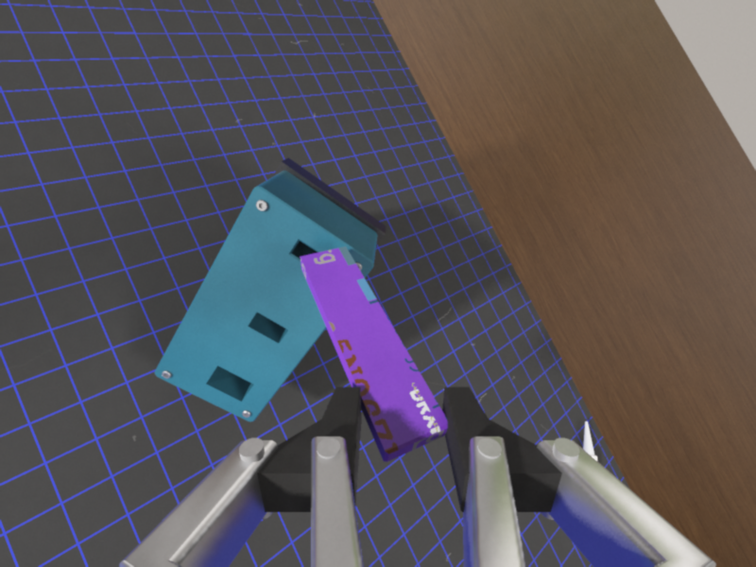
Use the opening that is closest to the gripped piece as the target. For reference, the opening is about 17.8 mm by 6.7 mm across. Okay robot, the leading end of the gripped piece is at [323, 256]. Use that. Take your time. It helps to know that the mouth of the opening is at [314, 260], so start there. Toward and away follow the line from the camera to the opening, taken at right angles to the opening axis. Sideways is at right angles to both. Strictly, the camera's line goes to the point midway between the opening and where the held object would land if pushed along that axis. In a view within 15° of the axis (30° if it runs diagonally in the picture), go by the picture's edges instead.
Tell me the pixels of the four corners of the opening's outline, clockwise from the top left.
[299, 240], [338, 266], [329, 278], [290, 254]
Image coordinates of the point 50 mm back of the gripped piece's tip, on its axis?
[378, 365]
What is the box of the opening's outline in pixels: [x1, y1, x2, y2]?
[290, 240, 338, 278]
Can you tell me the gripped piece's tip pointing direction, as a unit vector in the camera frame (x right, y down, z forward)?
[-0.41, -0.66, 0.63]
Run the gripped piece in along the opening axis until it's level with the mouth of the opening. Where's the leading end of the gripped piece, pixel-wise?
[326, 249]
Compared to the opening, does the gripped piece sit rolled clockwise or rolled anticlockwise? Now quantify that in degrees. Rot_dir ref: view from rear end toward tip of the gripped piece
anticlockwise, 35 deg
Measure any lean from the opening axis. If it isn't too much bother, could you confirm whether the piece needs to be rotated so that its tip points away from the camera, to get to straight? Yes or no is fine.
Yes
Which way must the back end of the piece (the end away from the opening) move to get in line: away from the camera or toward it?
Toward it
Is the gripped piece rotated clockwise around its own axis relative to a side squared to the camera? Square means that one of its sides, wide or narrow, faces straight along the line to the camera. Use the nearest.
yes
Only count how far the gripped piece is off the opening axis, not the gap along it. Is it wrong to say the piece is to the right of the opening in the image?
No
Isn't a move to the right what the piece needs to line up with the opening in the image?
No
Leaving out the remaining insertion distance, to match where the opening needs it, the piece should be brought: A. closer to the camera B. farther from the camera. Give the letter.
B
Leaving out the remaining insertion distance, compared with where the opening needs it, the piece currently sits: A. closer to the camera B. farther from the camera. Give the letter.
A
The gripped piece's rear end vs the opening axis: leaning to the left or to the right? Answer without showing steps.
right
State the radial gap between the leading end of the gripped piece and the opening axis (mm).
7 mm
